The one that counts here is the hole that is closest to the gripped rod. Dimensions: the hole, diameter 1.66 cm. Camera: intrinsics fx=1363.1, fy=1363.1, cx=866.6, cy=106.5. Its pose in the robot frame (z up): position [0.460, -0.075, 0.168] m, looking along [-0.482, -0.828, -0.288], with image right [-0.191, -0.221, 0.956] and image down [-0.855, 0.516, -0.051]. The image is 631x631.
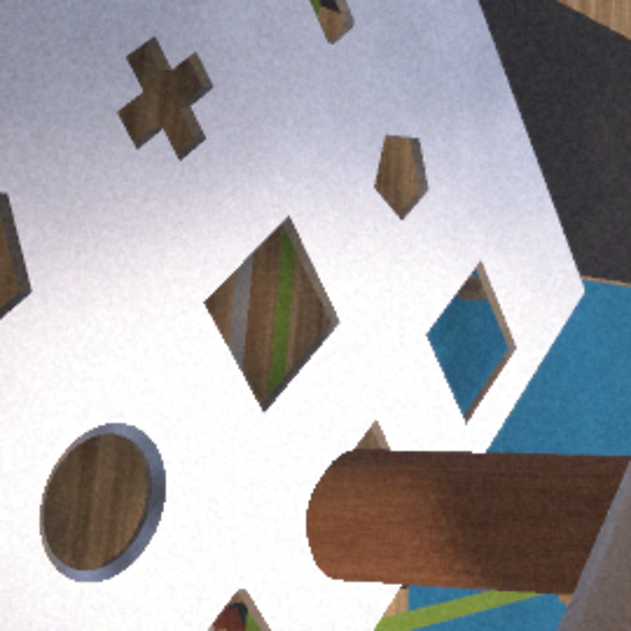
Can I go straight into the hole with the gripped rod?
Yes. It's lined up and straight, so push it straight in.
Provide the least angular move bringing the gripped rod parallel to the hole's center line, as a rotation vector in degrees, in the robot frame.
[0, 0, 0]
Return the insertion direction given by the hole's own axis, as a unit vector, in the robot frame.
[0.00, 0.00, -1.00]
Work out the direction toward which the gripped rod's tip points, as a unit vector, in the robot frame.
[0.00, 0.00, -1.00]
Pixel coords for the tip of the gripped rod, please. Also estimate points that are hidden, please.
(337, 513)
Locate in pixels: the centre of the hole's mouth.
(106, 501)
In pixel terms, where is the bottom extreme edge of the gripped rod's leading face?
(330, 563)
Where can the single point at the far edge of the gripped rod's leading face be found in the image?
(367, 514)
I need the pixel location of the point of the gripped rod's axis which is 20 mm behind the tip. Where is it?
(486, 519)
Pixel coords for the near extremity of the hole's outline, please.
(51, 499)
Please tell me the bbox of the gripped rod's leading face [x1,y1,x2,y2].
[305, 464, 368, 563]
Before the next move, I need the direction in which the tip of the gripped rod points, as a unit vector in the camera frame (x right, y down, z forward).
[-0.96, 0.05, 0.29]
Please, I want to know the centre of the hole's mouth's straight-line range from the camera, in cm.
20.2 cm
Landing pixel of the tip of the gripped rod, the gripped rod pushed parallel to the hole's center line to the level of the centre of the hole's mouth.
(103, 503)
